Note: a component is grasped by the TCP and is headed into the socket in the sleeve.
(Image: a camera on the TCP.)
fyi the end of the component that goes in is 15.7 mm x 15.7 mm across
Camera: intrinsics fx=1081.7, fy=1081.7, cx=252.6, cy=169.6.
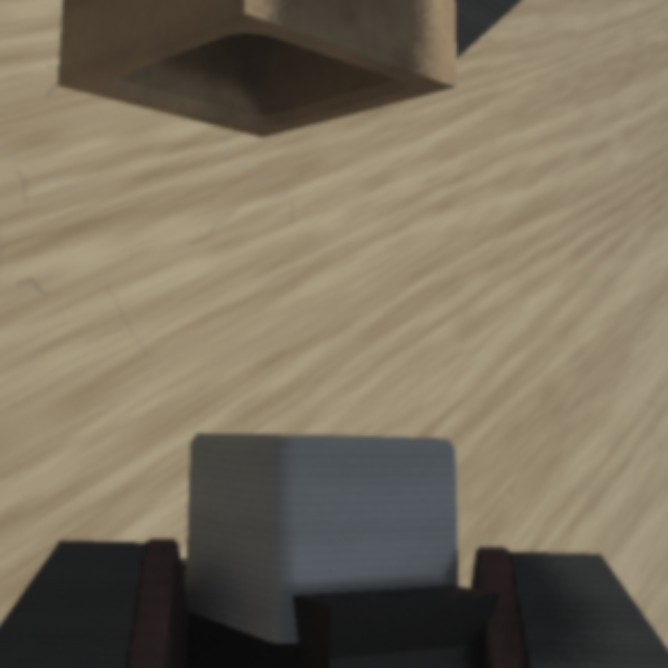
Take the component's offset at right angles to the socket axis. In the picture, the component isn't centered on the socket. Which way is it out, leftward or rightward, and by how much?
Rightward, 5.2 mm

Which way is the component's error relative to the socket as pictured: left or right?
Right

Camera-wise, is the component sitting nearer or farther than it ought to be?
farther
